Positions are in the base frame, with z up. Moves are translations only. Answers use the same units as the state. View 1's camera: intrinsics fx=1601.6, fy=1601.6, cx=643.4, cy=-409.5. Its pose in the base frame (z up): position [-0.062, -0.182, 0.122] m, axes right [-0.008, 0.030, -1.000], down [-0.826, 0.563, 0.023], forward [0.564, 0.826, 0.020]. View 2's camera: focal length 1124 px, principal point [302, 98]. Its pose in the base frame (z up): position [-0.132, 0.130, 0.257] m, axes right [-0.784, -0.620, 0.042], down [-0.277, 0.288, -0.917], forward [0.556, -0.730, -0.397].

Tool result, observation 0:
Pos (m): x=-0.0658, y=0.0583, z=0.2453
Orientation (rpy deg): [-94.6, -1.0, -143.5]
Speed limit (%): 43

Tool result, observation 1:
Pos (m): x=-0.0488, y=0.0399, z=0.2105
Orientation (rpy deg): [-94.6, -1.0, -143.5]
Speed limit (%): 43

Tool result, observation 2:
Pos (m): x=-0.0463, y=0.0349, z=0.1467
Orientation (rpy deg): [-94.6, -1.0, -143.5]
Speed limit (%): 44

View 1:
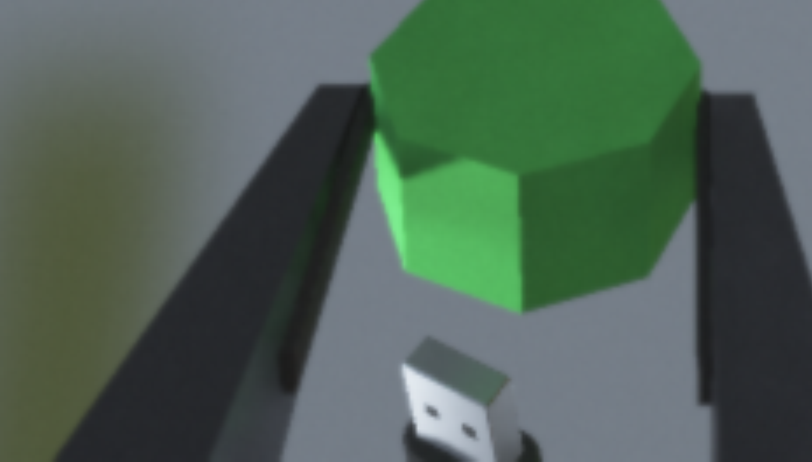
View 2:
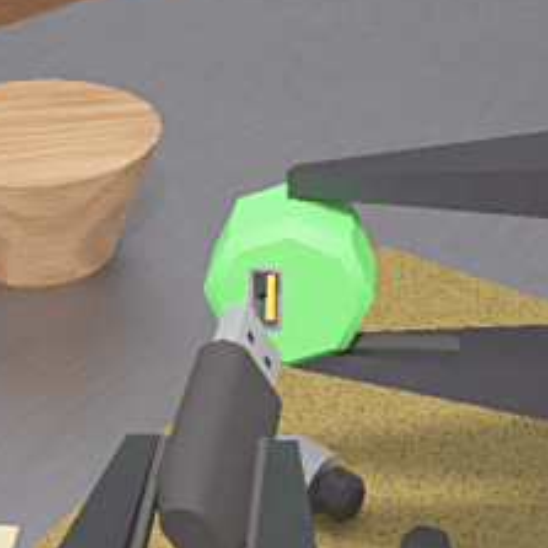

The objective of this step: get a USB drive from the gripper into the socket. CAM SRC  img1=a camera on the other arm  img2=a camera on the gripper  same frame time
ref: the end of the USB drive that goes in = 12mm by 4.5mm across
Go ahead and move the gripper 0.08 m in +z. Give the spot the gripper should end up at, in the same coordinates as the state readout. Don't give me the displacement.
x=-0.0463, y=0.0349, z=0.2267

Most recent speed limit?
44%

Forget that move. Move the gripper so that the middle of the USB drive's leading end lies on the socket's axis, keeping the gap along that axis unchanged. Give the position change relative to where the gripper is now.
x=-0.0001, y=0.0004, z=-0.0101

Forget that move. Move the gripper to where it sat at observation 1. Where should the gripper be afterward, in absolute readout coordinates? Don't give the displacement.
x=-0.0488, y=0.0399, z=0.2105
